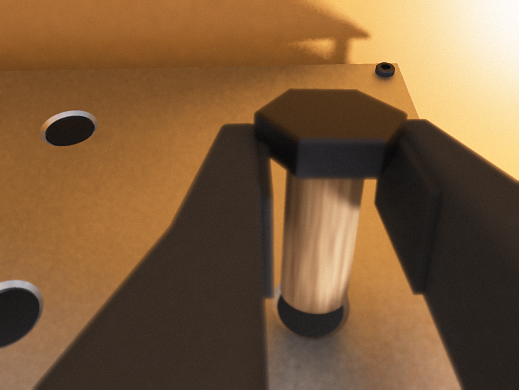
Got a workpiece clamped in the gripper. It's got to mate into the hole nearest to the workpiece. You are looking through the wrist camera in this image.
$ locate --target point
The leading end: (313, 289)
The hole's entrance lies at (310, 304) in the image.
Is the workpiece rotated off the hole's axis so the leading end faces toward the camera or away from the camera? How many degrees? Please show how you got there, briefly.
If it were straight, the workpiece would be seen about 33° from end-on
It's seen about 48° from end-on
Its tail end leans 48 - 33 = 15° away from the camera, so its leading end points toward the camera
So: 15° toward
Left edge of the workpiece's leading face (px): (280, 284)
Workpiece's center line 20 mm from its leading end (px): (322, 205)
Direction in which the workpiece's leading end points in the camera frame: [-0.02, 0.85, 0.52]
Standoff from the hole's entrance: 5.5 mm
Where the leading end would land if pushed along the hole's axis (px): (311, 303)
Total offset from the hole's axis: 0.2 mm
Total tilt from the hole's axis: 15°
